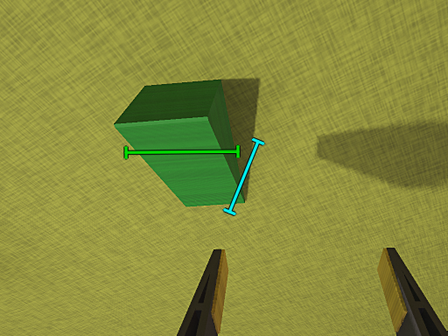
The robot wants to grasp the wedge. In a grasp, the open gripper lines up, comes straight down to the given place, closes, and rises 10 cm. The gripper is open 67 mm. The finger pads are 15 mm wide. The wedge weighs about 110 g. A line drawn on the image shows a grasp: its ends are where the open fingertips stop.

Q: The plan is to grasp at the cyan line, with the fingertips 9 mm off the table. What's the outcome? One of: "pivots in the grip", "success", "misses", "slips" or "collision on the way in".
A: slips
